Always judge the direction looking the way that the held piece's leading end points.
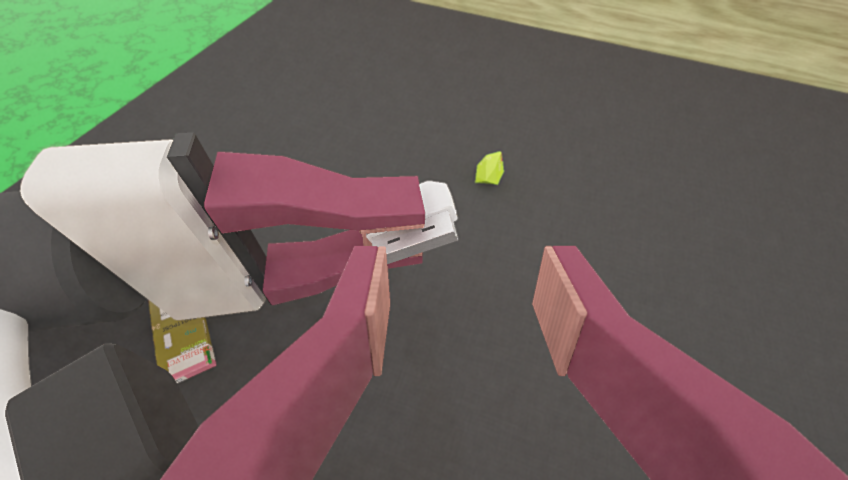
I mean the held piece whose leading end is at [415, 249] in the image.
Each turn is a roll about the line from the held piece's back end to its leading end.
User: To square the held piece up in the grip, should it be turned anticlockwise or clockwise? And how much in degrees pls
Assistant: Anticlockwise, 22°
